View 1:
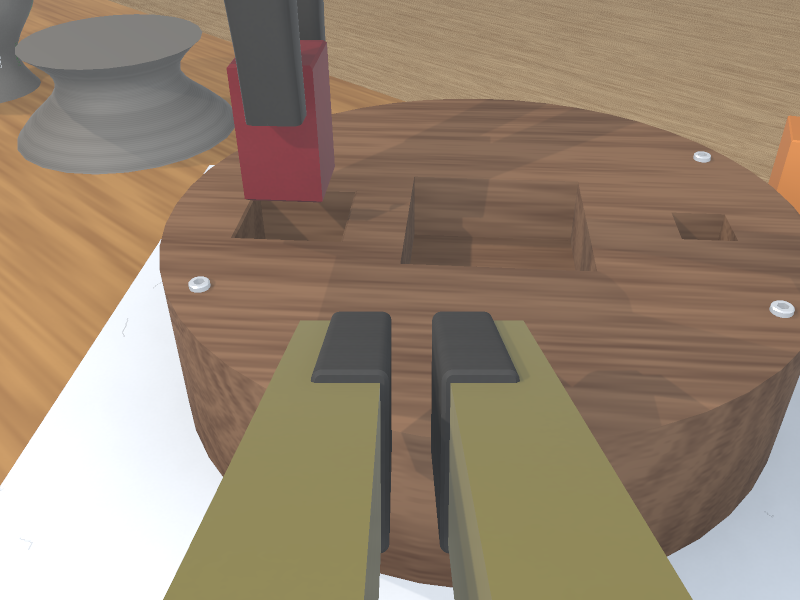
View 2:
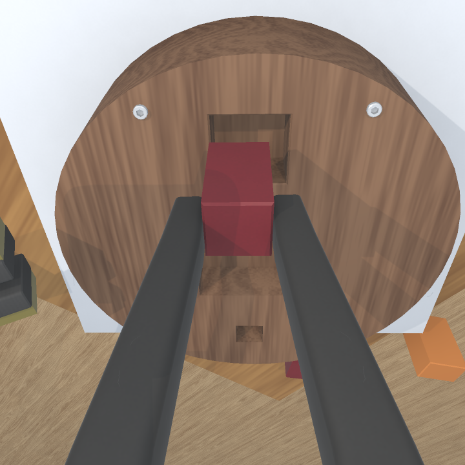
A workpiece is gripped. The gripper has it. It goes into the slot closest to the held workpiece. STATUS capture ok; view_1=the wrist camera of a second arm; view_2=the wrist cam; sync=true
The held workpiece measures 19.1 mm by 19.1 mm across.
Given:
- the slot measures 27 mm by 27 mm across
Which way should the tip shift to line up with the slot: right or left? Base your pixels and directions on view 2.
right
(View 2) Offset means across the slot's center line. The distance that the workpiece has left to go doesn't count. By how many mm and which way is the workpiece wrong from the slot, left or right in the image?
3.5 mm left
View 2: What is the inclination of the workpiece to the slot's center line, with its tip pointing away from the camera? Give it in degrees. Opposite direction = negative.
0
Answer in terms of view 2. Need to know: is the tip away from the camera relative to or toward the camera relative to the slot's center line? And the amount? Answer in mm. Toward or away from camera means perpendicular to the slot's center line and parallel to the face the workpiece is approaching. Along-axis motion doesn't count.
0.1 mm away
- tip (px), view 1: (291, 184)
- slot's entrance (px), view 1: (297, 212)
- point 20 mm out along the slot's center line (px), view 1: (290, 141)
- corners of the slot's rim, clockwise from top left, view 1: (258, 187), (355, 190), (340, 240), (233, 236)
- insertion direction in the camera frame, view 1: [0.01, 0.82, 0.58]
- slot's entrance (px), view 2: (249, 151)
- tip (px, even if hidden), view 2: (239, 167)
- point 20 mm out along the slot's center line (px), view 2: (250, 183)
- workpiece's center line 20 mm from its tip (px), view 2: (238, 202)
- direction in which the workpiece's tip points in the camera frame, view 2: [0.02, -0.64, 0.77]
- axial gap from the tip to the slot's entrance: 9.9 mm
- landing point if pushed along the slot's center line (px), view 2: (239, 152)
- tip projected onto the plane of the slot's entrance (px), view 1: (295, 218)
